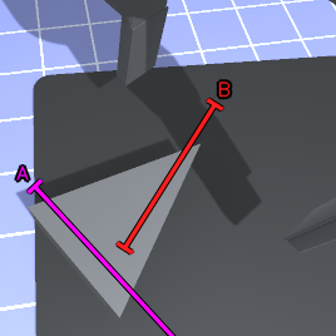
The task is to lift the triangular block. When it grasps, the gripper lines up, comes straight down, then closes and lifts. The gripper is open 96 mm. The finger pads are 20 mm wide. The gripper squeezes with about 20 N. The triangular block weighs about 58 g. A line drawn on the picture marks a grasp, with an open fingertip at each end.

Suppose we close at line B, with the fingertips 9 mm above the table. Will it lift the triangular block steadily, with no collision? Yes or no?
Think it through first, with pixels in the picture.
Open fingertips: [124, 248] and [214, 104]
Way in: a finger hits the triangular block at [147, 253].
Answer: No
